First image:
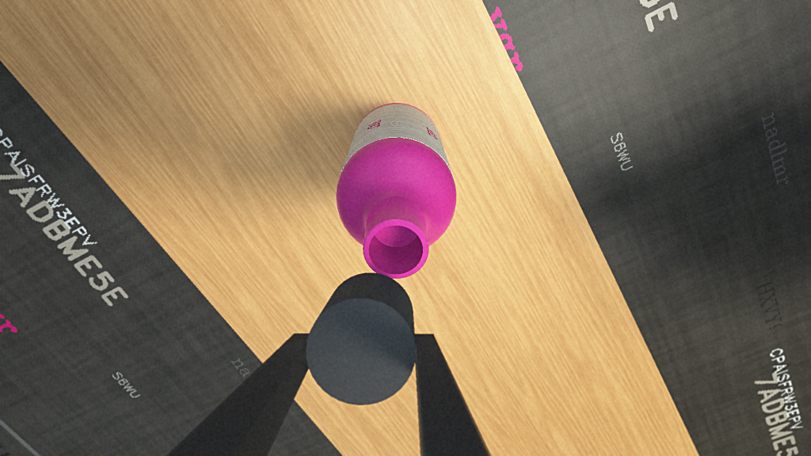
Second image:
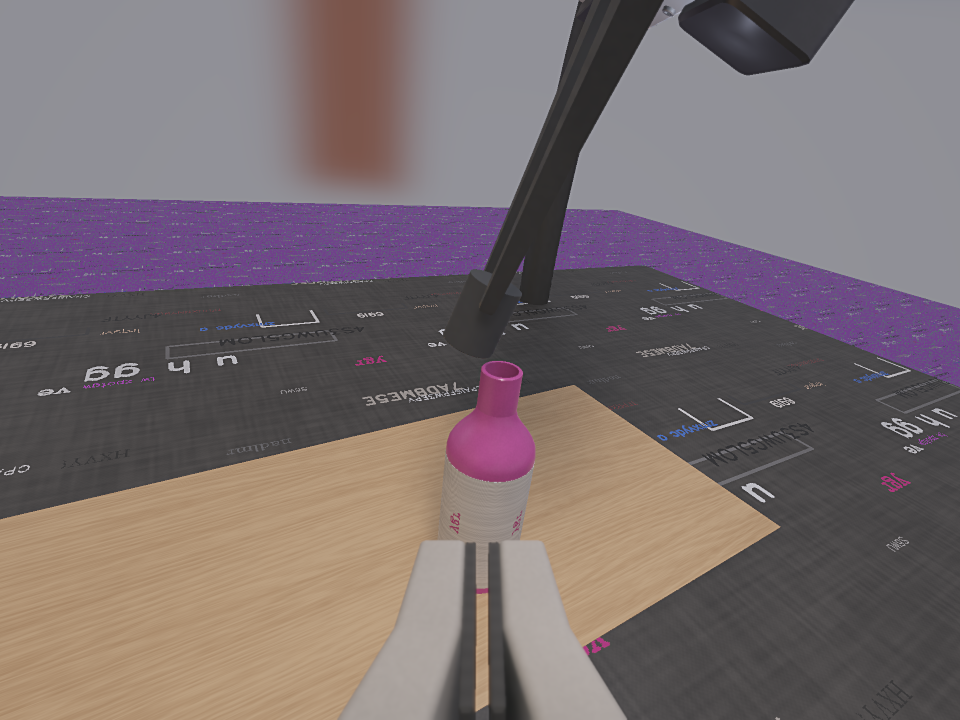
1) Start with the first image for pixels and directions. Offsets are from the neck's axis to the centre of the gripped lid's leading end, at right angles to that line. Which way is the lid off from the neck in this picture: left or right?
left
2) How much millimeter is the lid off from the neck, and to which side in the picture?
6.2 mm to the left
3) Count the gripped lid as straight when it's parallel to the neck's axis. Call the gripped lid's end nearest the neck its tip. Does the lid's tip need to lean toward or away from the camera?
It needs to lean toward the camera.
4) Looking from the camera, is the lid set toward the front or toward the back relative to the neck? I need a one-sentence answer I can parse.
It is set toward the back.
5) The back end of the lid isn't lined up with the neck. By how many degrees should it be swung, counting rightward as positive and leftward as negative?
+2°
